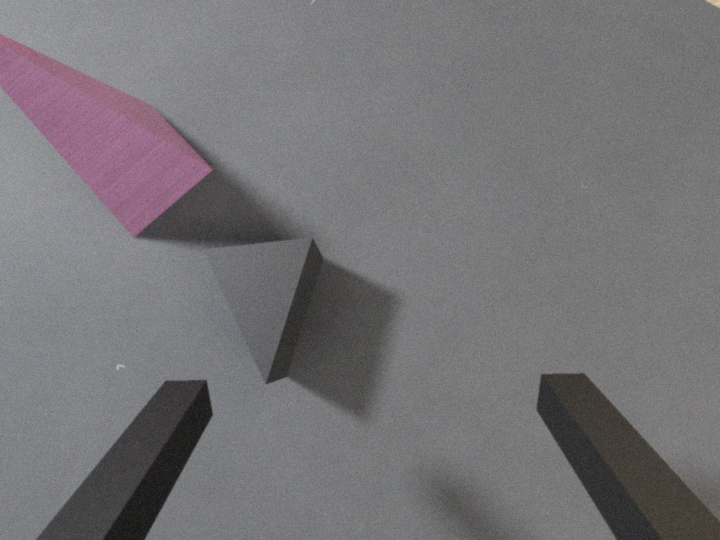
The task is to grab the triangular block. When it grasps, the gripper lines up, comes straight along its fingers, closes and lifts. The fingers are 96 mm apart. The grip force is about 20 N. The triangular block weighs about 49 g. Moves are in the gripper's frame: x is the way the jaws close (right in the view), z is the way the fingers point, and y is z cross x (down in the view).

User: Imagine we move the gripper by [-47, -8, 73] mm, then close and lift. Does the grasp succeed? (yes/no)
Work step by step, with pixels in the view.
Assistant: Open fingertips: [166, 286] and [372, 281]
Their height above the table: 22 mm
Way in: clear.
The fingers overlap it by 23 mm from their tips.
Width at the pads: 39 mm
Once gripped, the pads press on it about 20° from head-on.
Weight: about 49 g
Center of mass: [271, 294]
The pads can hold that.
Answer: yes
